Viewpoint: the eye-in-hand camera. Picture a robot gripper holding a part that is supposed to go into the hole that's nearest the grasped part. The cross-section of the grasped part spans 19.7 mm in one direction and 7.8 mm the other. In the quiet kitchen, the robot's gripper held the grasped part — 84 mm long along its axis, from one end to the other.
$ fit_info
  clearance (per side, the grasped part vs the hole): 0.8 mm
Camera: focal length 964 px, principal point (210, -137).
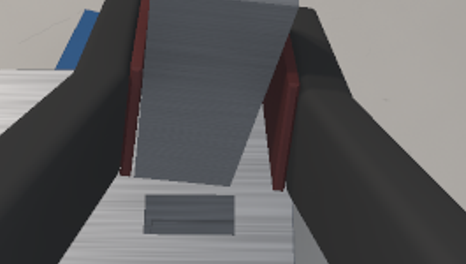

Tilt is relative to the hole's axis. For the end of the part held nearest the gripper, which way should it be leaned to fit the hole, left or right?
left

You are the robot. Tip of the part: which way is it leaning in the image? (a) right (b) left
b

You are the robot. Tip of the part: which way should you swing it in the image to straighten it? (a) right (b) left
a

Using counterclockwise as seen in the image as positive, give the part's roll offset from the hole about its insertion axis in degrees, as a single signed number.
-3

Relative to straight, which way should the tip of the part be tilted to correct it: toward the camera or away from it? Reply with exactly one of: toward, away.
toward
